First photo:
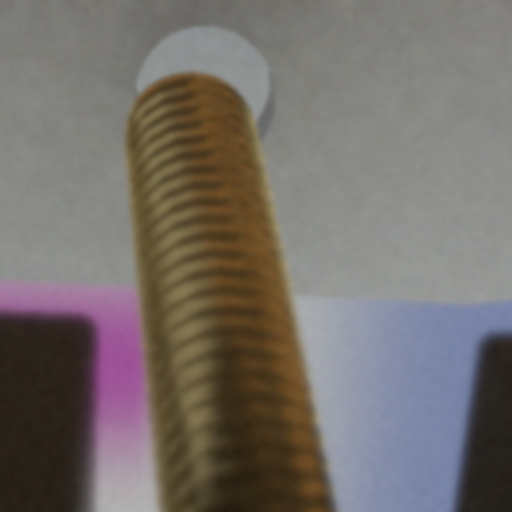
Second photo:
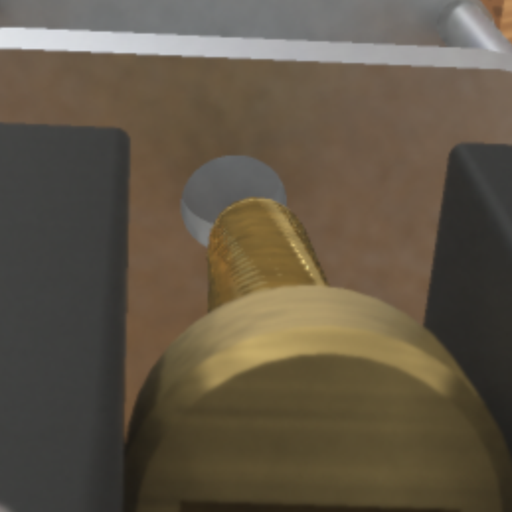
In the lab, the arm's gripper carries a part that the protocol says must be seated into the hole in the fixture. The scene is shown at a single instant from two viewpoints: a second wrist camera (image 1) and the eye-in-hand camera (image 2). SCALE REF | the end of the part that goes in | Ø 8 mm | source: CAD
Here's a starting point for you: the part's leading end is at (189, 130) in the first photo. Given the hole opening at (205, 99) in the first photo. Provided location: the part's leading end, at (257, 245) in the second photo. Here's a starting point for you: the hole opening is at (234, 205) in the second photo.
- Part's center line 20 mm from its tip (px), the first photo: (219, 324)
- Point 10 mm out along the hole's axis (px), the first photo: (210, 138)
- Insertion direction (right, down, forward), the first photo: [-0.07, -0.50, 0.87]
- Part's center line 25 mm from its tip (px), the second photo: (274, 322)
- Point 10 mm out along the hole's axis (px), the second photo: (244, 256)
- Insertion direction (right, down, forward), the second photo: [-0.11, -0.50, 0.86]
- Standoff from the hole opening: 8.1 mm
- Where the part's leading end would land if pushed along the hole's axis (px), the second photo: (247, 204)
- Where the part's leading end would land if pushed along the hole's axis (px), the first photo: (187, 99)
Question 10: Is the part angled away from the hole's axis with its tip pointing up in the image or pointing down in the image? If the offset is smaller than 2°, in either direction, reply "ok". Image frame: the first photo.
Up
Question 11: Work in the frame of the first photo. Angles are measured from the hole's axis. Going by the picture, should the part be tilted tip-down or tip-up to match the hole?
tip-down
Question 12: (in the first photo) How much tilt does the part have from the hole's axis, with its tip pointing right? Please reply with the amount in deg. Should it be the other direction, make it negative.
-3
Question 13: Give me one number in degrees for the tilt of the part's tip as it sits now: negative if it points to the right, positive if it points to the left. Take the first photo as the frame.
+3°
